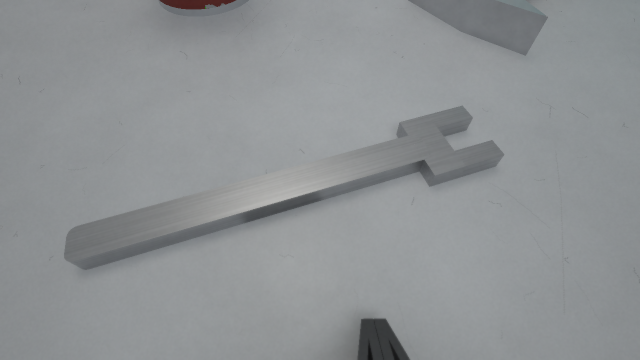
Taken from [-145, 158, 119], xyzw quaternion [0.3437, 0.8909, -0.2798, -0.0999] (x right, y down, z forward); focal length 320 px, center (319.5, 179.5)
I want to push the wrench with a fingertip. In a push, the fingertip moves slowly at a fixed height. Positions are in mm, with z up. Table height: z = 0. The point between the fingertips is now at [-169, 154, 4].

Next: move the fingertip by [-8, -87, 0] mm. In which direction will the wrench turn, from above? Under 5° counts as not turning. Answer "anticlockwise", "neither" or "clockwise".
clockwise

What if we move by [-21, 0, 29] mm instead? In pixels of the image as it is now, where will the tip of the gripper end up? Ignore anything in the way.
[436, 258]
